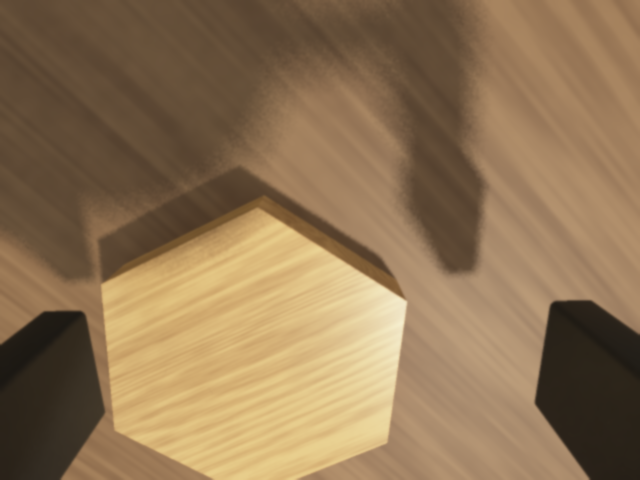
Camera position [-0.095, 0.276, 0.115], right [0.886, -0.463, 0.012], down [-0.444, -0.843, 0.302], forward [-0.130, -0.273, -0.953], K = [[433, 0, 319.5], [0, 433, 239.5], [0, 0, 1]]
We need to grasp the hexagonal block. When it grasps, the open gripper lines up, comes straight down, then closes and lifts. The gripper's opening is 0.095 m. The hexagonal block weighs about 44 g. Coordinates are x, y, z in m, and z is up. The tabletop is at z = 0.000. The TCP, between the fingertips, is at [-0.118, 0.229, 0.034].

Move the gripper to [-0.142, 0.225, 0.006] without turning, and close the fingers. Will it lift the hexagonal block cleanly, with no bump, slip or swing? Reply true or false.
true

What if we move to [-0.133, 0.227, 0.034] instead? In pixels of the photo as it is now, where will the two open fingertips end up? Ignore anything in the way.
[46, 398] and [478, 389]

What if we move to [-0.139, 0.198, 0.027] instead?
[117, 473] and [487, 465]

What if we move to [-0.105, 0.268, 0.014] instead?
[84, 158] and [497, 151]

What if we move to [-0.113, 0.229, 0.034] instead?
[118, 353] and [565, 344]

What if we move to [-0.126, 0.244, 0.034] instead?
[22, 323] and [482, 314]

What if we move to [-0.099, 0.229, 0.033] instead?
[174, 323] and [622, 314]
